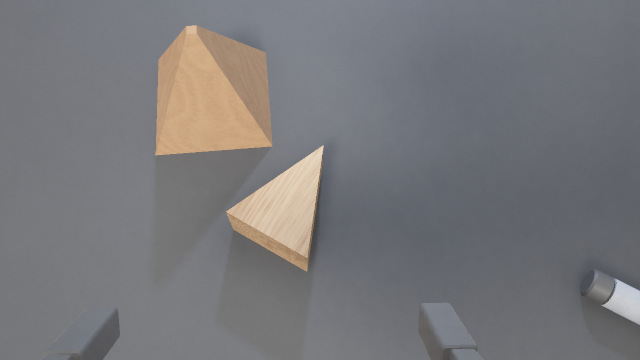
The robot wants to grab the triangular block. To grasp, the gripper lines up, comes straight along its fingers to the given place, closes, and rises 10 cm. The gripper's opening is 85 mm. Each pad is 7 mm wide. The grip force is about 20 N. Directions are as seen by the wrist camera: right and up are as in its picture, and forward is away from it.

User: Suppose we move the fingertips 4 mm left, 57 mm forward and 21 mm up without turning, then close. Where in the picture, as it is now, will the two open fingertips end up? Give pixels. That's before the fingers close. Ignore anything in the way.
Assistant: [165, 228] and [379, 227]

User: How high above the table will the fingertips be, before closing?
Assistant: 30 mm

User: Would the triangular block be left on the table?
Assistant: Yes
